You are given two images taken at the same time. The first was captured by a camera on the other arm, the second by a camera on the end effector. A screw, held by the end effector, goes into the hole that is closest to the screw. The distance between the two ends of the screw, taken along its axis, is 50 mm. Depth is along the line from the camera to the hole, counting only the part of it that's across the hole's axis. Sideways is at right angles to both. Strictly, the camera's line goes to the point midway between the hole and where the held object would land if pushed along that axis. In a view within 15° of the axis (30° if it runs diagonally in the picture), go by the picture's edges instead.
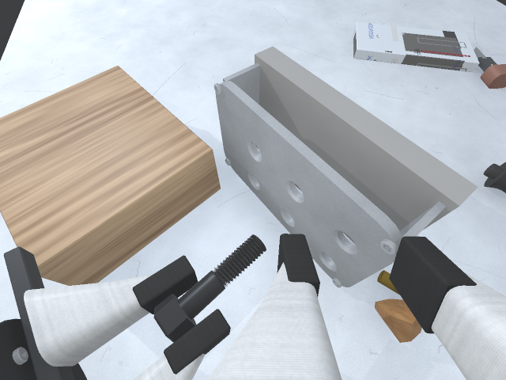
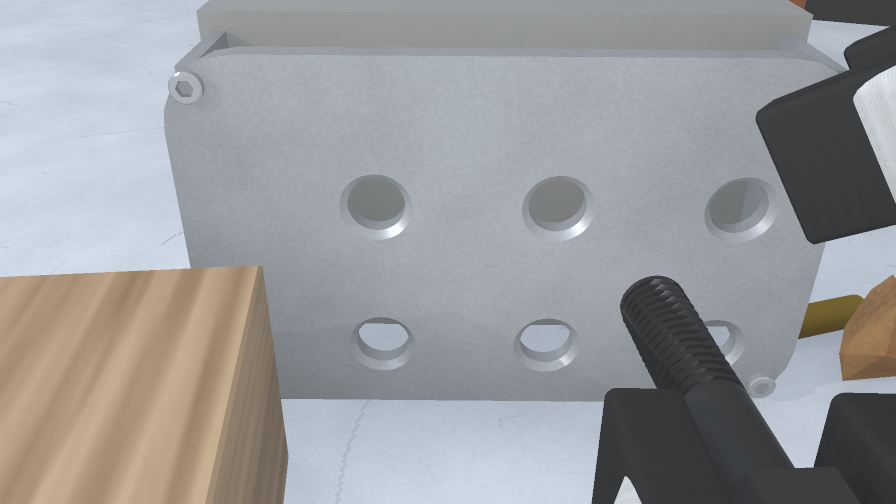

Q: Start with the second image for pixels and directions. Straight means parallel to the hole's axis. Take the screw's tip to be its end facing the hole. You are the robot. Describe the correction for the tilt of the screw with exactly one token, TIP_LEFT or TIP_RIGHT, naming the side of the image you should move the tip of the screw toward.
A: TIP_RIGHT

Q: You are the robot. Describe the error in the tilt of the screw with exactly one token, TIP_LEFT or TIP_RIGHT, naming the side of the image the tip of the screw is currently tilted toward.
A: TIP_LEFT

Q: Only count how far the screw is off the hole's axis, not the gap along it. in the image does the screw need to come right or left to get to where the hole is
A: left
